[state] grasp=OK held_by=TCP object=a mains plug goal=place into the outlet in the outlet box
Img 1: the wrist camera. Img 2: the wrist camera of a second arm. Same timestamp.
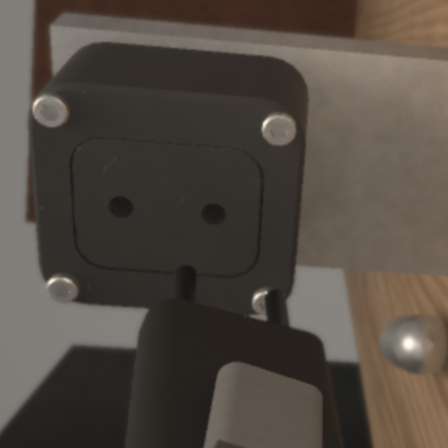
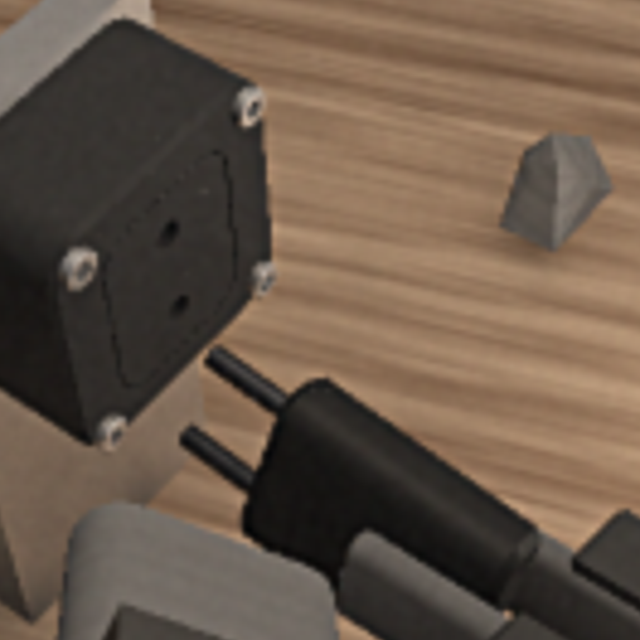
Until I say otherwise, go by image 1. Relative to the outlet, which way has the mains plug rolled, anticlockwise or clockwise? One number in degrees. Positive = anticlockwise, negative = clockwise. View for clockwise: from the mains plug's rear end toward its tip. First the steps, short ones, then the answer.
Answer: Across its tip, its midline runs from [175, 269] to [284, 299]
Matched to the outlet, that would run from [171, 285] to [288, 284]
So it's rolled about 18° clockwise
So: -18

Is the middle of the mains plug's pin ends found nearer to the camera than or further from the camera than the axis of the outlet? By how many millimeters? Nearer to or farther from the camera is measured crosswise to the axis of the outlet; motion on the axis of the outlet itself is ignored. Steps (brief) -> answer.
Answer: Image 1: tip at [231, 284], outlet at [167, 210]
Image 2: tip at [197, 394], outlet at [173, 272]
Let g be the gap along the axis, d the offset away from image 1's camera, and s the offset to the right in image 1
s ≈ 16.2 mm
In image 1 it looks 9.9 mm out along the axis: 0.52 g + 0.85 d - 0.08 s = 9.9
In image 2 it looks 13.7 mm out along the axis: 0.89 g - 0.31 d + 0.34 s = 13.7
Solving: g = 11.4 mm, d = 6.2 mm
So: Further, 6.2 mm
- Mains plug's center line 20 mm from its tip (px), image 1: [233, 350]
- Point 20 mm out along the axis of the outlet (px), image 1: [148, 264]
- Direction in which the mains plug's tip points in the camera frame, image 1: [-0.16, -0.46, 0.87]
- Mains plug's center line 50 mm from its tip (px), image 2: [439, 570]
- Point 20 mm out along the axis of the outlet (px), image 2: [268, 328]
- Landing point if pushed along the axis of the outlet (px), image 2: [145, 362]
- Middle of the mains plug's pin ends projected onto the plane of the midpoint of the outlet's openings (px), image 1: [236, 254]

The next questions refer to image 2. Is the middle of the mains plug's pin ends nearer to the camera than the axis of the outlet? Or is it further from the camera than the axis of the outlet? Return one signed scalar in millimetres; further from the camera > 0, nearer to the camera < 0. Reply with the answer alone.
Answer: 8.4

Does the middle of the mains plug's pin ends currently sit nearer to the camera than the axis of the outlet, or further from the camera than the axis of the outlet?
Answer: Further
